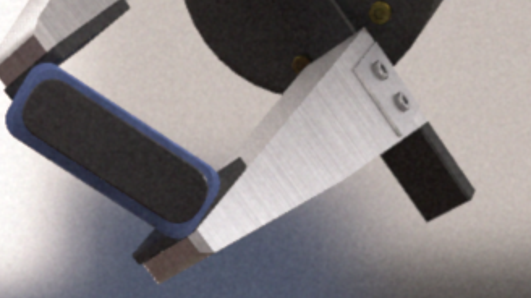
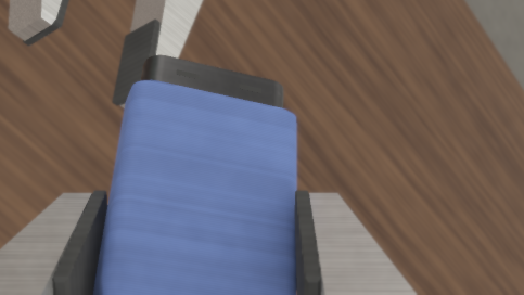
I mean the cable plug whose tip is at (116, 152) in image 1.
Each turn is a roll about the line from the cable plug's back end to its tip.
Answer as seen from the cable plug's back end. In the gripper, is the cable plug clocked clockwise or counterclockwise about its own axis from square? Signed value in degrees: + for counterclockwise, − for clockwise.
-20

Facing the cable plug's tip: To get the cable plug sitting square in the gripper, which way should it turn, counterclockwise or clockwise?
Clockwise

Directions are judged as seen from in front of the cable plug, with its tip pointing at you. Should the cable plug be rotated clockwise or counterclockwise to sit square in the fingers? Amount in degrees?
Clockwise, 20°

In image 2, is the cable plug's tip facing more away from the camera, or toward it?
Away
